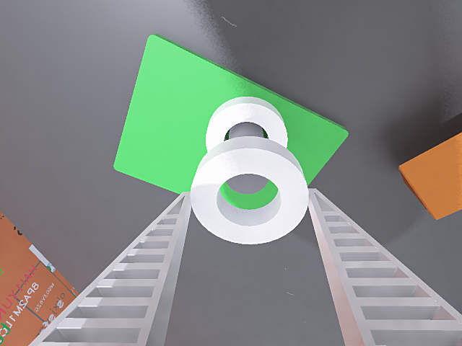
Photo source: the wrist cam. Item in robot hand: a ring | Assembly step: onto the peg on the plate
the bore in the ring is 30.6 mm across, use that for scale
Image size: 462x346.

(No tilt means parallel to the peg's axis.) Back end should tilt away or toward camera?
away
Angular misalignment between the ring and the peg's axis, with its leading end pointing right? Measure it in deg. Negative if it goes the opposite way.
1
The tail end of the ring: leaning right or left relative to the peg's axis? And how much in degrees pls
Left, 1°
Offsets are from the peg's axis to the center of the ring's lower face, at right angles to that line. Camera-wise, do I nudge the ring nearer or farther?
farther
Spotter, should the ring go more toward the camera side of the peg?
No
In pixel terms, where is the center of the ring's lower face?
(248, 186)
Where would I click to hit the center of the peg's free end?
(247, 177)
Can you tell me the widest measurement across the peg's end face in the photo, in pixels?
44 px
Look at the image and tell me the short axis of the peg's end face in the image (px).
36 px
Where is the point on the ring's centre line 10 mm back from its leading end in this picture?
(248, 197)
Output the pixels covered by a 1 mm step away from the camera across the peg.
1.5
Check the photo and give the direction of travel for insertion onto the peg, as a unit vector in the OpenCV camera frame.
[0.04, -0.56, 0.83]
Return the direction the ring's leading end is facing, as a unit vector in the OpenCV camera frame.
[0.06, -0.51, 0.86]
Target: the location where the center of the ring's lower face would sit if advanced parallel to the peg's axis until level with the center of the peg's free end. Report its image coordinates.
(248, 172)
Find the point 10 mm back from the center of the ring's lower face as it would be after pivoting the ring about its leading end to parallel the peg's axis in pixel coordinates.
(249, 198)
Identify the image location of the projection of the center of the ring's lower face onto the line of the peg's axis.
(247, 190)
